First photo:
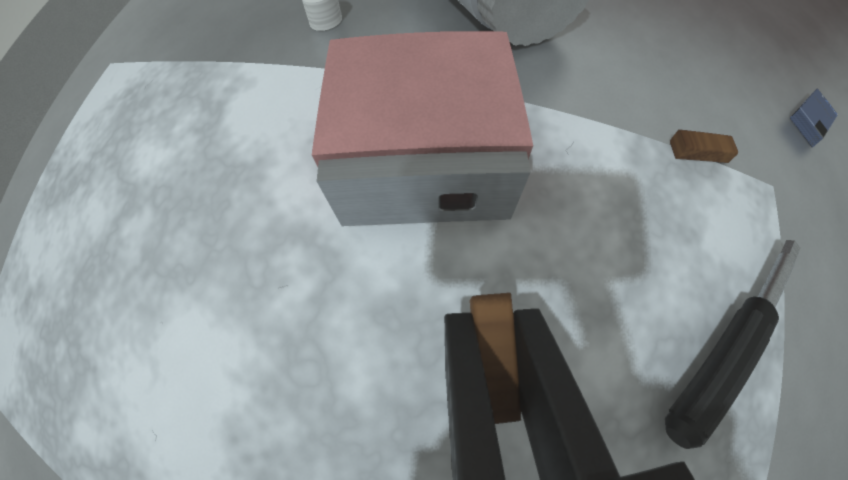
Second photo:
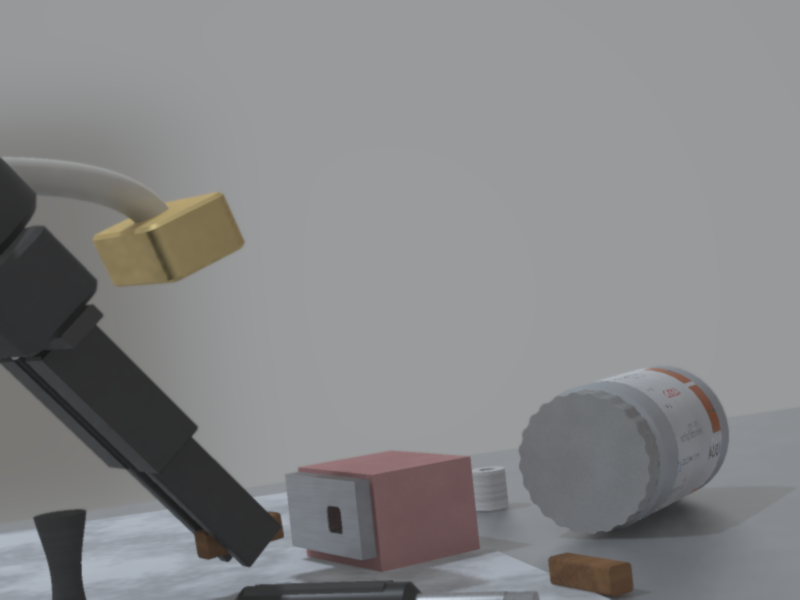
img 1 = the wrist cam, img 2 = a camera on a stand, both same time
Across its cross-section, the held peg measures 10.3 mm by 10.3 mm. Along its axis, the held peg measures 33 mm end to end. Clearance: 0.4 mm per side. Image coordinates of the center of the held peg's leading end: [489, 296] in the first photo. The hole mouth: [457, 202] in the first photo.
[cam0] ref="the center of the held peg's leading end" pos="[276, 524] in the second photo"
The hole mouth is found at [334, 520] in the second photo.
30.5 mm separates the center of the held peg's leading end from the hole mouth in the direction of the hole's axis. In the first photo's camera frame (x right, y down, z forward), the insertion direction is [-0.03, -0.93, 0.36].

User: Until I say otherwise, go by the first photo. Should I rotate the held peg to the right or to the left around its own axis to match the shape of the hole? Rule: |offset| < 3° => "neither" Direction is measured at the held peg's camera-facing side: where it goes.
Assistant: neither
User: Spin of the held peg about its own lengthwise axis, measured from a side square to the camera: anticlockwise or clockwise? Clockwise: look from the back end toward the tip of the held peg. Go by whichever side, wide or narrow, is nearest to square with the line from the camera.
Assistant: Clockwise
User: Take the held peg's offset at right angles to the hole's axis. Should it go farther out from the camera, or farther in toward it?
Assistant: Farther out from the camera, 3 mm.
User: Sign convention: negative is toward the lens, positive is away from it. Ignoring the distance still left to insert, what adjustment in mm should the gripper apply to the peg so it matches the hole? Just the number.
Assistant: 3
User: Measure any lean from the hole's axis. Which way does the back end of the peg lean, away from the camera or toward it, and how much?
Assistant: Away from the camera, 4 degrees.
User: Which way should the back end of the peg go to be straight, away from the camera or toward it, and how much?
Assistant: Toward the camera, 4 degrees.
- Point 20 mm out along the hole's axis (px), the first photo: [462, 265]
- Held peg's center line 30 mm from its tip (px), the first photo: [498, 408]
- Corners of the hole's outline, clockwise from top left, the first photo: [439, 194], [477, 193], [474, 209], [439, 210]
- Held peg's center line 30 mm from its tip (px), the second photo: [209, 543]
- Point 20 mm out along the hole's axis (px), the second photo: [292, 528]
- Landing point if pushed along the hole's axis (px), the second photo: [341, 511]
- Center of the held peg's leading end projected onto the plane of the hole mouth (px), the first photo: [480, 195]
